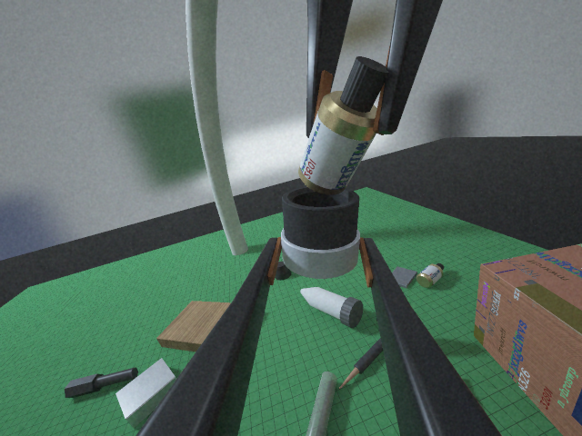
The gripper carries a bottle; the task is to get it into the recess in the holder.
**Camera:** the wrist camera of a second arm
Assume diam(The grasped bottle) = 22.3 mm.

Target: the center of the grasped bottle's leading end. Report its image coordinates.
[321, 180]
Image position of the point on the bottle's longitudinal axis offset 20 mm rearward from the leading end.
[338, 140]
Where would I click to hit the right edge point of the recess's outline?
[348, 195]
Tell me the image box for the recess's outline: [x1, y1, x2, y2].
[292, 187, 348, 205]
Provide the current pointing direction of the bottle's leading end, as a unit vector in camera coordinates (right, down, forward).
[-0.27, 0.62, 0.74]
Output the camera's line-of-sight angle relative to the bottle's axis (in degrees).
55
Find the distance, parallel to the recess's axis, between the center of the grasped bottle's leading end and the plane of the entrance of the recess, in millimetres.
4.8 mm
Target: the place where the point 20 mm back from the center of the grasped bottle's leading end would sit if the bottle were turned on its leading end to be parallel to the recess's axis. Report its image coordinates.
[321, 132]
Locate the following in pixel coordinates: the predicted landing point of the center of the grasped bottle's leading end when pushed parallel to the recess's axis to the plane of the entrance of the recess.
[321, 190]
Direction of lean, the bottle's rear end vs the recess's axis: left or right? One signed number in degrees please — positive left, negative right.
-19
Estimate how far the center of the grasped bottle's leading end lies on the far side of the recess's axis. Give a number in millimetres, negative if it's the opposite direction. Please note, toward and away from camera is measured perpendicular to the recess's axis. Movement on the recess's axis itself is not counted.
7.1
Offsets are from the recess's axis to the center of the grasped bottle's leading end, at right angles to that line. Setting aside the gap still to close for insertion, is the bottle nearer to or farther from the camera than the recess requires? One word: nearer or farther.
farther
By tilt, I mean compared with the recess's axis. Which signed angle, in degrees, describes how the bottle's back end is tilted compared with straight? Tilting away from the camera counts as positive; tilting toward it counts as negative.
-24°
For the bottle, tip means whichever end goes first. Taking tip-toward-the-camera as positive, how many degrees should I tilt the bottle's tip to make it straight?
24 degrees
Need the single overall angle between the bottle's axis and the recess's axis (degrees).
30
